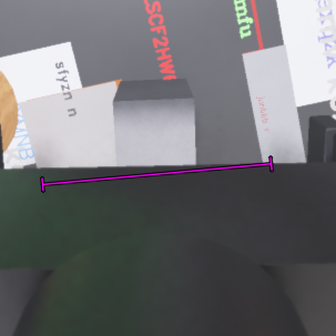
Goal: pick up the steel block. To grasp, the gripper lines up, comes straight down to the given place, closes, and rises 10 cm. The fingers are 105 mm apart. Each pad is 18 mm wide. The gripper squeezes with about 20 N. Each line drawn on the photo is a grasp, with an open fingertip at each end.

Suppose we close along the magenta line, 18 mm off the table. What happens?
It's held firmly, and lifts cleanly.
